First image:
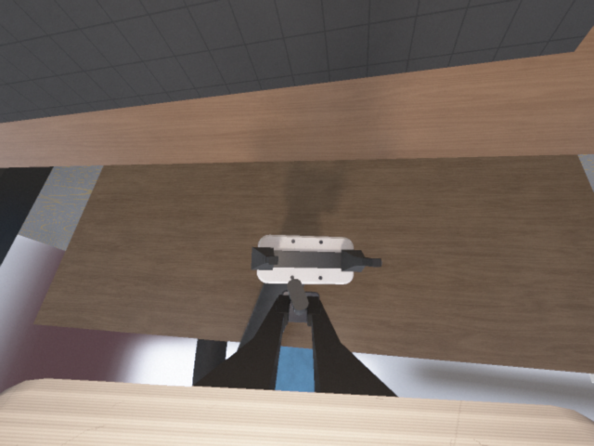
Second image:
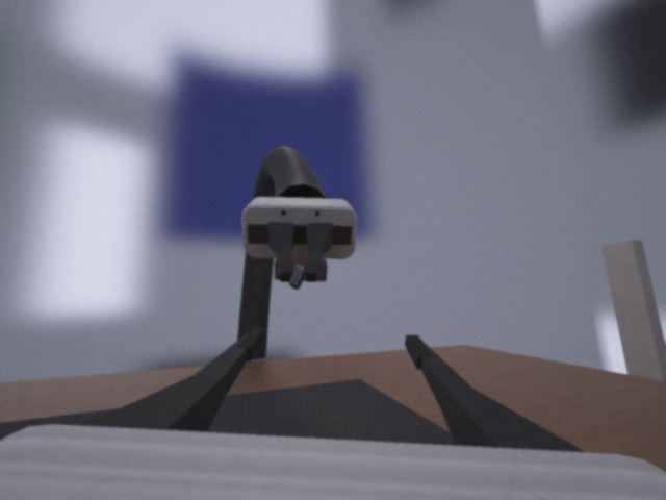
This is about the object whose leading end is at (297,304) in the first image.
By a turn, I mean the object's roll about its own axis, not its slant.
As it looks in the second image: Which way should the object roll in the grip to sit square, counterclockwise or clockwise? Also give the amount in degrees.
Counterclockwise, 23°
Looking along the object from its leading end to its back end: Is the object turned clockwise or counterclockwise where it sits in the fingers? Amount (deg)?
Clockwise, 23°
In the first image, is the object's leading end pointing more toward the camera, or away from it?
Away
